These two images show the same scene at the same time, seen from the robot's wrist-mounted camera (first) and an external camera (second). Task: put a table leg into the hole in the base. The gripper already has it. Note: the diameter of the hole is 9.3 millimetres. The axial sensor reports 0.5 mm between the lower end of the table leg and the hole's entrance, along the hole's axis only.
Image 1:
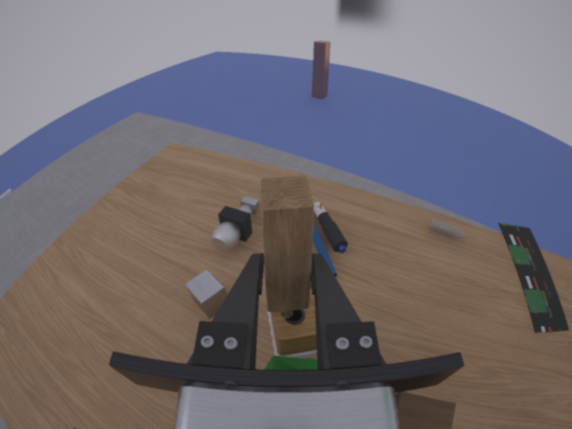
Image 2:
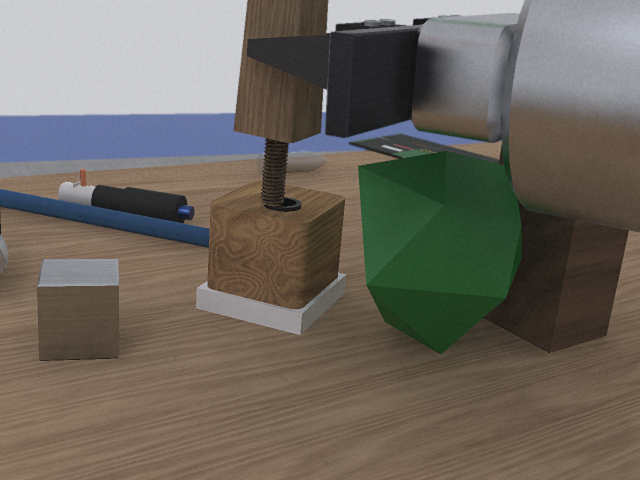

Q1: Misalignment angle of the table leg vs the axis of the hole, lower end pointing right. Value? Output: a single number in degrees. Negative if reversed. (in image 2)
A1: -1
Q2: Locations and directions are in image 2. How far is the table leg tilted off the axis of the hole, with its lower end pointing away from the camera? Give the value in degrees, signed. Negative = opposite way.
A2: 1
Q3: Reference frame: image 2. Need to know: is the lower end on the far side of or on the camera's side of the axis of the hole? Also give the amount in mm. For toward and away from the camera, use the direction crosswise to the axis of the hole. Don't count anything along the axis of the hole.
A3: camera's side, 3 mm
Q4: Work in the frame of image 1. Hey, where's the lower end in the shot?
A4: (286,312)
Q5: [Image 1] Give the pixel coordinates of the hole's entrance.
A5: (294,314)
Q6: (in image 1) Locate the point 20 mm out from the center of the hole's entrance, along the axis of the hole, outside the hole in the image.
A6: (295,297)
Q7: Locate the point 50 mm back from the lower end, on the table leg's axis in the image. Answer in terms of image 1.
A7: (286,263)
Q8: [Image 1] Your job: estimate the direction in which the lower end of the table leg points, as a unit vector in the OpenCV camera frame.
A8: [0.00, 0.72, 0.70]
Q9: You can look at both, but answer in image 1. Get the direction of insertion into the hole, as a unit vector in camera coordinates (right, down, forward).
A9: [0.00, 0.73, 0.68]
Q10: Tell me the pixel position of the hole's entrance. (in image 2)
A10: (282,202)
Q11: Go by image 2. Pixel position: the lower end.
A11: (272,202)
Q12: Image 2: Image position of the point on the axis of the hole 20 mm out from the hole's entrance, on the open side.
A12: (286,143)
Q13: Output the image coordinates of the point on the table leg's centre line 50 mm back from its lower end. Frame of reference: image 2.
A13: (284,49)
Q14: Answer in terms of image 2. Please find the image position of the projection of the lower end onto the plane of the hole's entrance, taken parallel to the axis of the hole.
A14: (272,204)
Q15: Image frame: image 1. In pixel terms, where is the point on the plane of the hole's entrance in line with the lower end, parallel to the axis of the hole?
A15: (286,312)
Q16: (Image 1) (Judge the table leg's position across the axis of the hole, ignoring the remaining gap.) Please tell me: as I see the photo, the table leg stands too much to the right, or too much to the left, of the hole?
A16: Too much to the left
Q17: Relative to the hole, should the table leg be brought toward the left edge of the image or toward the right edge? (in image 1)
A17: It should be brought toward the right edge.
